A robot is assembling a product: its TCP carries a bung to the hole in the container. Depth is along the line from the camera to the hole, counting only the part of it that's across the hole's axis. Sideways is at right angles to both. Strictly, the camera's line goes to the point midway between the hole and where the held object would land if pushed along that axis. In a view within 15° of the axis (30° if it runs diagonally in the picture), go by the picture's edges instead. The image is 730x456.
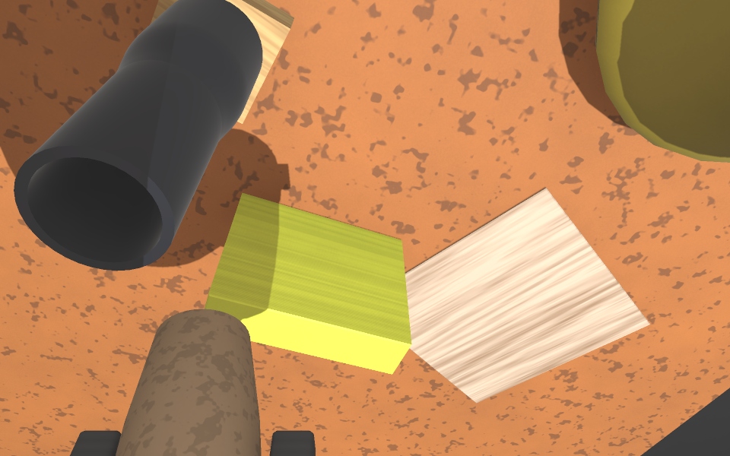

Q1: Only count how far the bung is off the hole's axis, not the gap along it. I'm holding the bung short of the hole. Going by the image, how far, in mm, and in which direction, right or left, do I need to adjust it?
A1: 31.7 mm, left
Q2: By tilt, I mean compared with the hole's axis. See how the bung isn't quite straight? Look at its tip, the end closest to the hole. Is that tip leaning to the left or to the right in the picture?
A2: Left
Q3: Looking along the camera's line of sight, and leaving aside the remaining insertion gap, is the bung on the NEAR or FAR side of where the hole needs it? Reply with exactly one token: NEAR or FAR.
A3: FAR
